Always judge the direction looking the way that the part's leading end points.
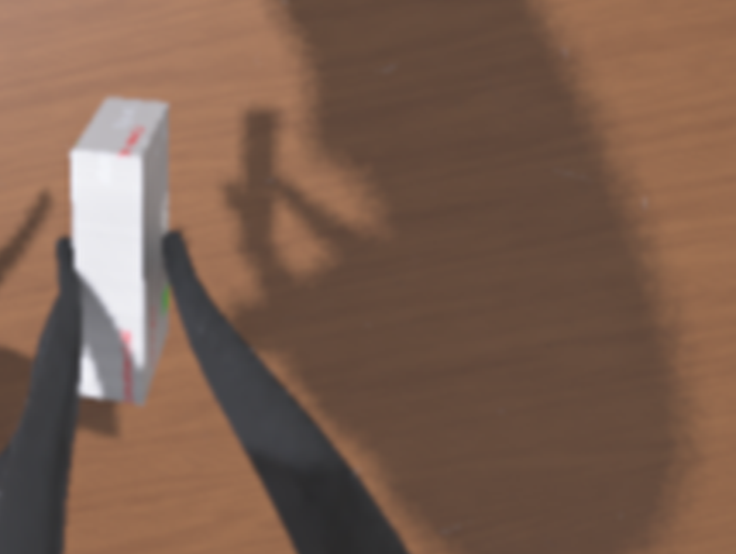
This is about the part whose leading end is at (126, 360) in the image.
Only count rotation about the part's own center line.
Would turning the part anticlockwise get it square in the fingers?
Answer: yes
